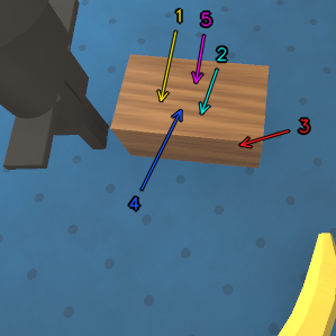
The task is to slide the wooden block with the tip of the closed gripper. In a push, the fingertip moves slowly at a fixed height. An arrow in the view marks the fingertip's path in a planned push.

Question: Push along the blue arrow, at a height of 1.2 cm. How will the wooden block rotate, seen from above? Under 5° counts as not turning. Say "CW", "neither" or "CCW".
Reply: CW

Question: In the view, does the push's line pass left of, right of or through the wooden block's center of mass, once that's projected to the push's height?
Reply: Left of it

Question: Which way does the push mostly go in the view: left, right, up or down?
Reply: up

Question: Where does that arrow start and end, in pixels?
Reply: From (141, 189) to (180, 110)
